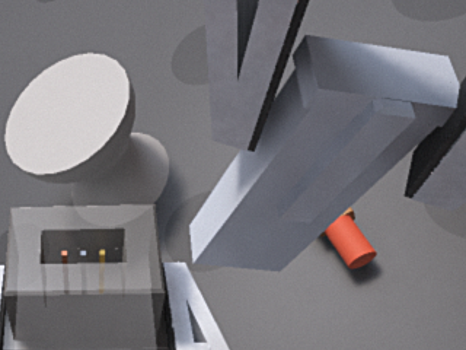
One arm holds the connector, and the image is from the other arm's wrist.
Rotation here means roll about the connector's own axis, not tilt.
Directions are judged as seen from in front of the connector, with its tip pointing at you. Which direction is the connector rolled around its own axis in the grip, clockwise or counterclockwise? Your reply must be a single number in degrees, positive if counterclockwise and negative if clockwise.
-24

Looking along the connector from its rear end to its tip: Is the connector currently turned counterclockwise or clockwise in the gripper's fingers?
counterclockwise

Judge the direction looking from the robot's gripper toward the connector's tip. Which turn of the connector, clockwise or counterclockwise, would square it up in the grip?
clockwise
